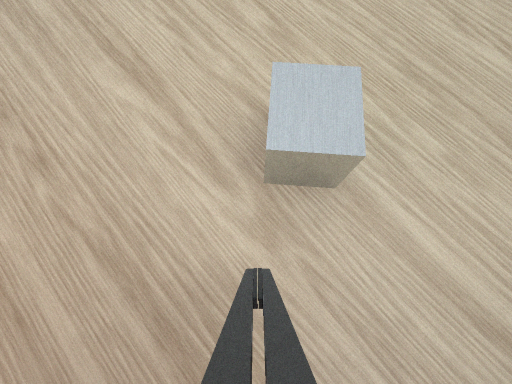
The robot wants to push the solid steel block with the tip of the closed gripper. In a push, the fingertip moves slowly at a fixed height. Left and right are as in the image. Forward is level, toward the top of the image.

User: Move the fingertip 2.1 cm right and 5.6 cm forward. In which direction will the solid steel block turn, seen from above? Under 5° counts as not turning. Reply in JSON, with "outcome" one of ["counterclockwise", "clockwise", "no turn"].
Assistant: {"outcome": "no turn"}

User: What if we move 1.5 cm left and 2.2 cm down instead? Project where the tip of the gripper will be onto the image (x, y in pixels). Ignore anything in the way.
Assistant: [229, 271]

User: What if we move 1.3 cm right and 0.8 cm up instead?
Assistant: [289, 272]
